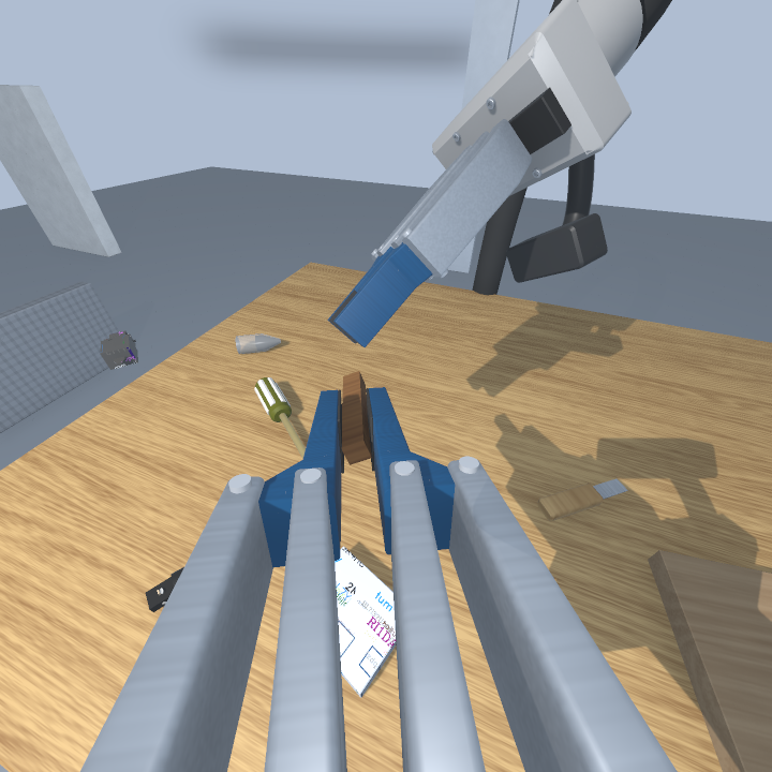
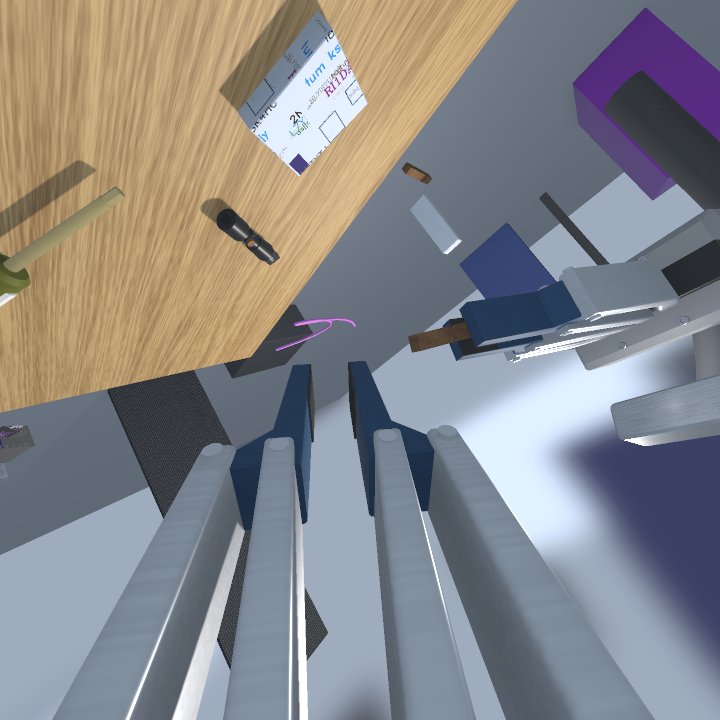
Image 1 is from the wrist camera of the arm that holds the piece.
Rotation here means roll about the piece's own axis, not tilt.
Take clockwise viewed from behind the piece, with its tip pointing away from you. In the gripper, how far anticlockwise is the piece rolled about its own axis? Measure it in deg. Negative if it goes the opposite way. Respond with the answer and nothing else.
18
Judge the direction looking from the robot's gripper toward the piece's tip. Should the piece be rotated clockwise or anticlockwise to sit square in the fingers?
Clockwise
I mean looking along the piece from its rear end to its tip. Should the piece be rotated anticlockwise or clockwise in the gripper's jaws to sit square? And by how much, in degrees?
Clockwise, 18°
